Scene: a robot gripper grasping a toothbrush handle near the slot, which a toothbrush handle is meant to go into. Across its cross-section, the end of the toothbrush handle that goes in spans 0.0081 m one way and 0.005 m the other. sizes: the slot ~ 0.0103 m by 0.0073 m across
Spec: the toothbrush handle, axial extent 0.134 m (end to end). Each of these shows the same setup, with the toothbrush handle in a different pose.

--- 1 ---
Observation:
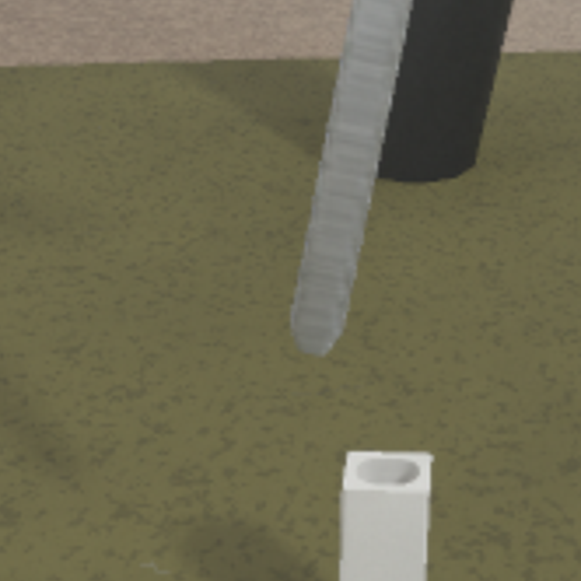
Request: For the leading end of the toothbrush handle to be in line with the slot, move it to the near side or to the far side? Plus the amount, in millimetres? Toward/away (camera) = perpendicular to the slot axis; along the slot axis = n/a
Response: far side, 3 mm
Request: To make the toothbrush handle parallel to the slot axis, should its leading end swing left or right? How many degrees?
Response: right, 9°

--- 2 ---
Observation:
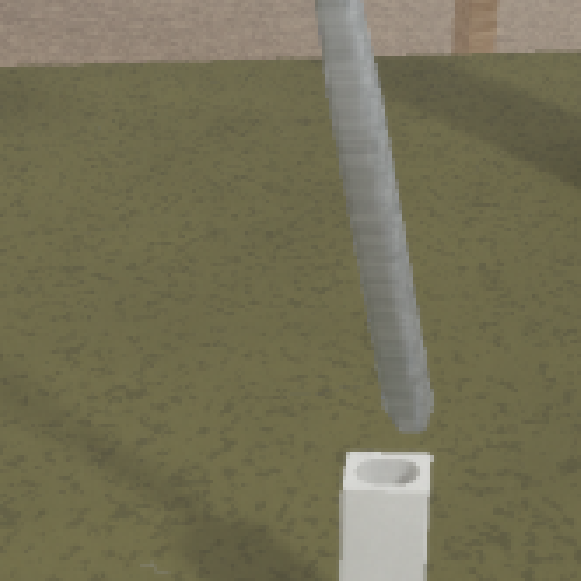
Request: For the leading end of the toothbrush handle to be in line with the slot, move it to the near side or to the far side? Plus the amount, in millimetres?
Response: far side, 2 mm
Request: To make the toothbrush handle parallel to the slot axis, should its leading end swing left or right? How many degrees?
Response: left, 11°

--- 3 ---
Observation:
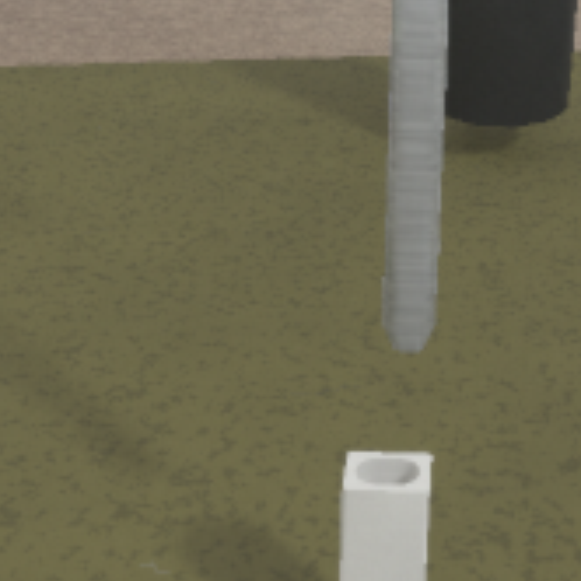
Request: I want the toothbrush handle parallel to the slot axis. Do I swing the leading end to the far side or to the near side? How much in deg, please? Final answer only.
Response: far side, 1°
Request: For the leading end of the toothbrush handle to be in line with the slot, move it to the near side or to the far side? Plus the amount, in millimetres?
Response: 0 mm
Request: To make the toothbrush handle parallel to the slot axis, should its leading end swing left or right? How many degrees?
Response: 0°

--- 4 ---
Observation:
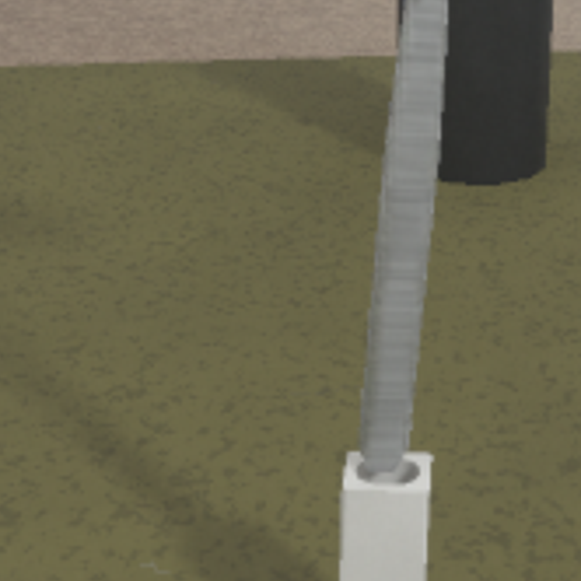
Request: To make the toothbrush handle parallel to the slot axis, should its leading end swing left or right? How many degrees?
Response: right, 3°

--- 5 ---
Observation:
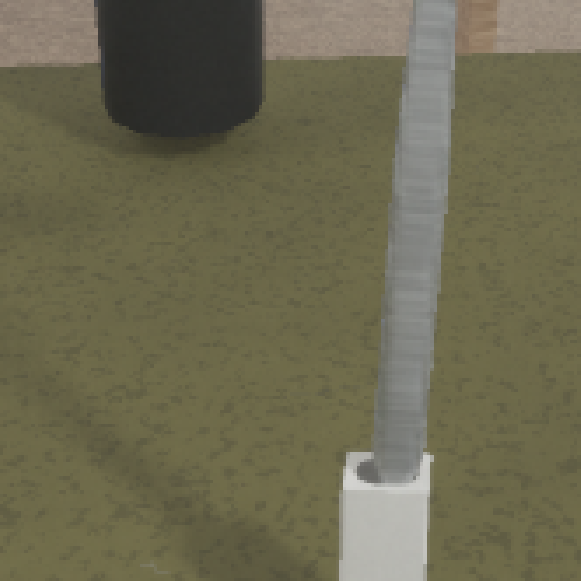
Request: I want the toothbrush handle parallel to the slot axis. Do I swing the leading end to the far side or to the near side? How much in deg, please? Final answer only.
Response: 0°
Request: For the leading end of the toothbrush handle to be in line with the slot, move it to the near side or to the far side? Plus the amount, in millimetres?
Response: far side, 2 mm
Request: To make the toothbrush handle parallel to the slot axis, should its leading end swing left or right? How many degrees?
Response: right, 2°

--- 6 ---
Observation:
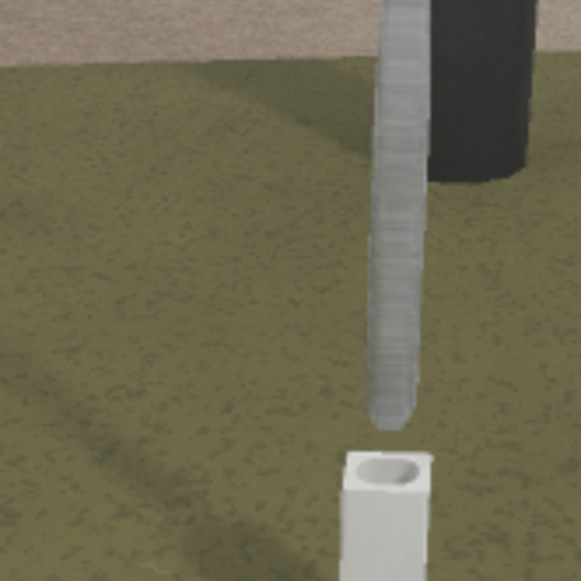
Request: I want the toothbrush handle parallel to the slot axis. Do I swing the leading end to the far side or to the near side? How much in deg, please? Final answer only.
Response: 0°
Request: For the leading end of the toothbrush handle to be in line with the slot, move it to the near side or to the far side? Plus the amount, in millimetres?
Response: 0 mm
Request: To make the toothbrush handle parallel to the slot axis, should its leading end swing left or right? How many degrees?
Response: 0°

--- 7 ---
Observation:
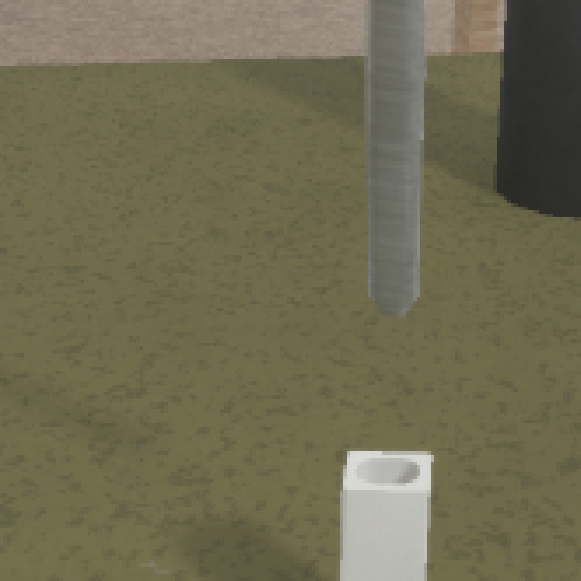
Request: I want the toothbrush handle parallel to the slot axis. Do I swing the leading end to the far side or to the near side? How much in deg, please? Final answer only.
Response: near side, 22°
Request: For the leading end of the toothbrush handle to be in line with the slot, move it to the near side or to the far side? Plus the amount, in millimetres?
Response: near side, 8 mm
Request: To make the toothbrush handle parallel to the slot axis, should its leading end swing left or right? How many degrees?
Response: left, 1°

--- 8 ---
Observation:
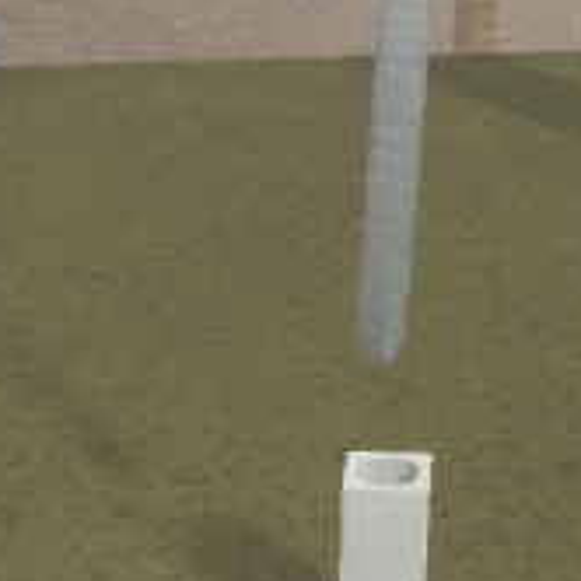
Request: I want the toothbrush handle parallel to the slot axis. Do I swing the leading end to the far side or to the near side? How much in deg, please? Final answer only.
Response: far side, 5°
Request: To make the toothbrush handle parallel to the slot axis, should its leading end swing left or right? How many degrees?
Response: right, 2°
